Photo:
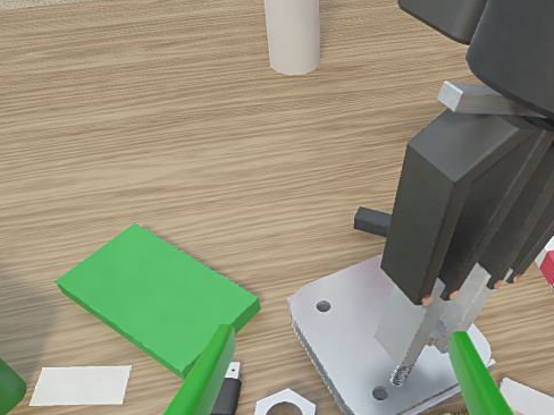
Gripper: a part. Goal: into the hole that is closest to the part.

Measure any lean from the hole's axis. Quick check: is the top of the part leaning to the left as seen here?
No.

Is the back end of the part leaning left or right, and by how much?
Right, 12.5°

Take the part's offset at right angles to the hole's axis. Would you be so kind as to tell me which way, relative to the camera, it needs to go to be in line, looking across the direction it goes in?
Toward the camera

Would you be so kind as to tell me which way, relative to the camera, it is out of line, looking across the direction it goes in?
Away from the camera

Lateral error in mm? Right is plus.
7.4 mm

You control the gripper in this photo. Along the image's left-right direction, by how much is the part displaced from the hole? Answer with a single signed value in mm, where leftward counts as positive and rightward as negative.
-7.4 mm

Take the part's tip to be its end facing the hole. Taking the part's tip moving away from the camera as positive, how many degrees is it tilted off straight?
-15.3°
